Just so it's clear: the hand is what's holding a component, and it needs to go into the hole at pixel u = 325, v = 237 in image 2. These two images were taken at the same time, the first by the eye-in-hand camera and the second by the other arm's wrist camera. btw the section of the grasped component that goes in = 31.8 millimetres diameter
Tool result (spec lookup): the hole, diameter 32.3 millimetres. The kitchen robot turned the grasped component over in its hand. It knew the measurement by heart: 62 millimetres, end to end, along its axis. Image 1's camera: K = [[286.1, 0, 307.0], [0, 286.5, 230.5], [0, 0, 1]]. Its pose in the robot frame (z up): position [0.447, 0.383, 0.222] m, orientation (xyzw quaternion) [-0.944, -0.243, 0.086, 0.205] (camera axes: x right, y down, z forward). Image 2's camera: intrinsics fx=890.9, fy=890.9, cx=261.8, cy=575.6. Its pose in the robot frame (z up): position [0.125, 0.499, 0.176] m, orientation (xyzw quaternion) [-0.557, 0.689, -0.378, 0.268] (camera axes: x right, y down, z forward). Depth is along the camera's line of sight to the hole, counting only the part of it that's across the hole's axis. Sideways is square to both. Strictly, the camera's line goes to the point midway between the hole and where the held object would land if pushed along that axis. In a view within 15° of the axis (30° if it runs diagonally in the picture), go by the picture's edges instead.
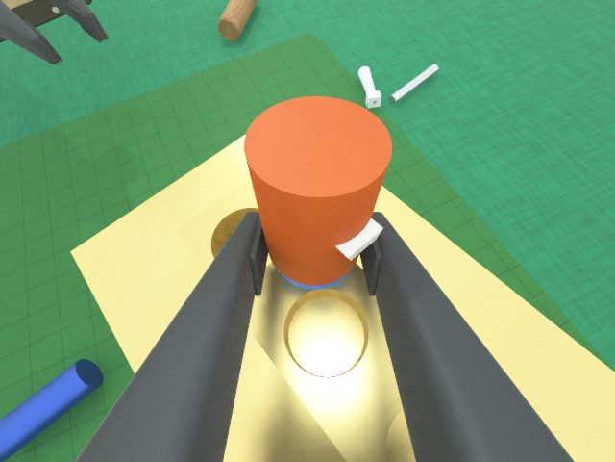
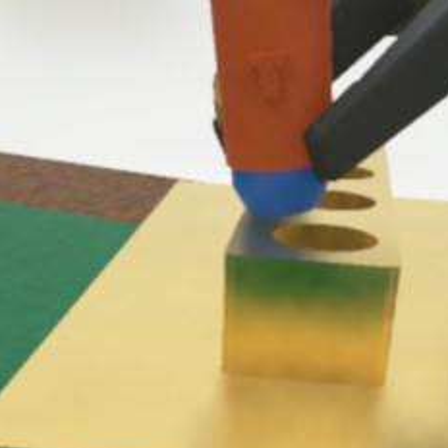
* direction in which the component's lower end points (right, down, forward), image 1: [0.00, 0.54, 0.84]
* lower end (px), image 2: (282,206)

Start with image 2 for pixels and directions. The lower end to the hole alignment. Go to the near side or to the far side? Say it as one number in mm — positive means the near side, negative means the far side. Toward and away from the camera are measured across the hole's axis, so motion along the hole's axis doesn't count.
28.4

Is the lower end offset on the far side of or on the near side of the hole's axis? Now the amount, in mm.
far side, 28.4 mm
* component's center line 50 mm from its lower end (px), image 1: (316,175)
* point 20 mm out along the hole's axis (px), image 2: (331,165)
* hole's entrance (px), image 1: (246,239)
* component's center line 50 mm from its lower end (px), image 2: (271,28)
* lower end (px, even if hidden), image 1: (313,259)
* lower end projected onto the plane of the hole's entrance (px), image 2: (282,212)
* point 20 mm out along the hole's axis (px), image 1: (233,218)
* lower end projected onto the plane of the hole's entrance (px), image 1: (313,261)

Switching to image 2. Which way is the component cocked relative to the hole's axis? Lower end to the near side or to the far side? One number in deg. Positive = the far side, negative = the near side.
3

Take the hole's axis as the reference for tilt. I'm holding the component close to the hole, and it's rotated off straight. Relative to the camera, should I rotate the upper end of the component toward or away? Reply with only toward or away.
away
